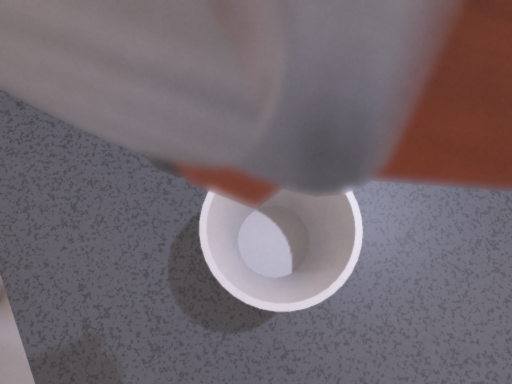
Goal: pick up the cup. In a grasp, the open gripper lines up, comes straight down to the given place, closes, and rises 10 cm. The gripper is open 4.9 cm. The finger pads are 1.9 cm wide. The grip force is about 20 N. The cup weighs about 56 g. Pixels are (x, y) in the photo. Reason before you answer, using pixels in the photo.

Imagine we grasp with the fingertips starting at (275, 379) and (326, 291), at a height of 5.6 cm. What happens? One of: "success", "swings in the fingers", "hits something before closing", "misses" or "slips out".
Way in: a finger hits the cup at (334, 292).
Answer: hits something before closing
